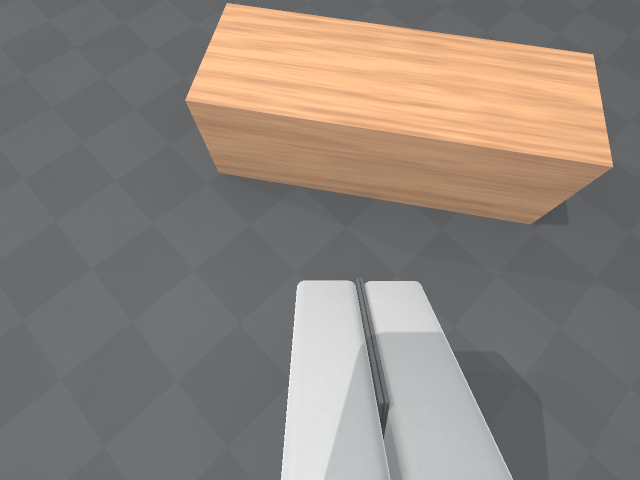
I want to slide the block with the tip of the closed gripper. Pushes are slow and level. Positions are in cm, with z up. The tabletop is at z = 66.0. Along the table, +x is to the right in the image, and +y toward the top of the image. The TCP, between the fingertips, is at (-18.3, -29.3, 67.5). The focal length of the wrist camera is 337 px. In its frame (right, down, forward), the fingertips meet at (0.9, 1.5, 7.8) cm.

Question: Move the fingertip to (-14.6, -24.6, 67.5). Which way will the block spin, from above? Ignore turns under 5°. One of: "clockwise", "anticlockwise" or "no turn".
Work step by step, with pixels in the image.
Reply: The push goes from (357, 305) to (481, 142).
In the image, it goes mostly up.
The center of mass is at (386, 119).
The push's line passes right of the center of mass.
Pushing up, right of the center of mass, turns it counterclockwise.
Answer: anticlockwise

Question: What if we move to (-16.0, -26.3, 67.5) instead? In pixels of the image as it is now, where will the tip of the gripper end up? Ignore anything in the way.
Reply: (439, 193)

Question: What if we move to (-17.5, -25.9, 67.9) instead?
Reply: (385, 172)
